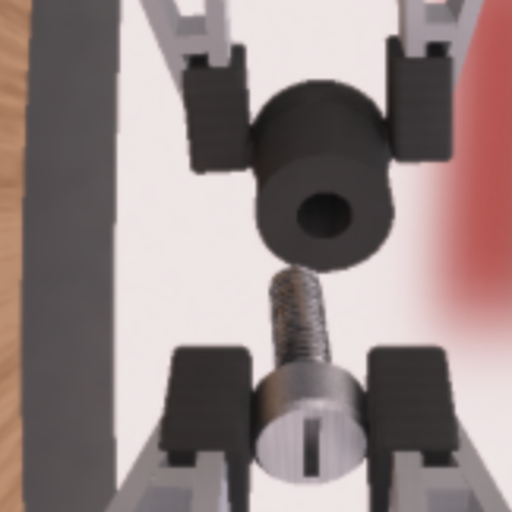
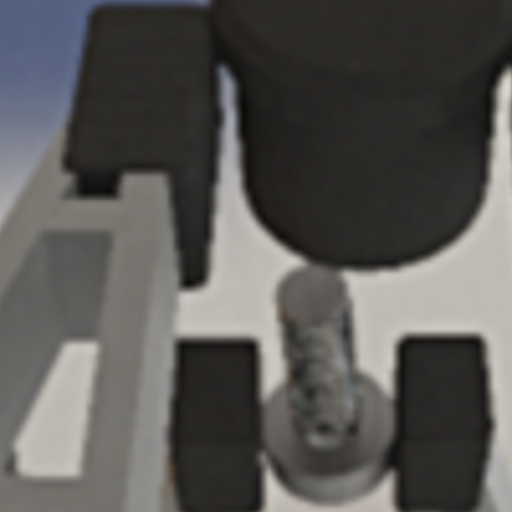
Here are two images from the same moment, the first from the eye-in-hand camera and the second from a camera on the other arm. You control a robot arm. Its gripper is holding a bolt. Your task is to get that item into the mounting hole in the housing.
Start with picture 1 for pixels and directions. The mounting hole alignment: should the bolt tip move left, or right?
right
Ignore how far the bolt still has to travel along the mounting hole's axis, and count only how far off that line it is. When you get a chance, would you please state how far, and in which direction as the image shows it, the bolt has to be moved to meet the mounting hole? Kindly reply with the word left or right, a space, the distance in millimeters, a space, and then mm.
right 5 mm
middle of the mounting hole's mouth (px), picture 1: (324, 215)
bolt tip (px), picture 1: (295, 286)
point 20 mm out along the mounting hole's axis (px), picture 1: (330, 289)
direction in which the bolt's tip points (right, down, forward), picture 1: [-0.07, -0.64, 0.76]
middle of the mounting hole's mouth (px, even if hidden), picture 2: (365, 170)
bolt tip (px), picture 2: (312, 292)
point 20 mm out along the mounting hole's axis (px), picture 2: (364, 294)
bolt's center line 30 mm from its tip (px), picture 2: (329, 438)
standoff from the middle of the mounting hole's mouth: 19 mm
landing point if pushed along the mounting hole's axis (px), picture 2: (308, 172)
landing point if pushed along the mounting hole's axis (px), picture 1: (293, 216)
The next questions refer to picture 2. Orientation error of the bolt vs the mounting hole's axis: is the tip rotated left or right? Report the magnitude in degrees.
left, 3 degrees
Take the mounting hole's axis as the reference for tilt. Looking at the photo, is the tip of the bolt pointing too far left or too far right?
It's pointing too far left.
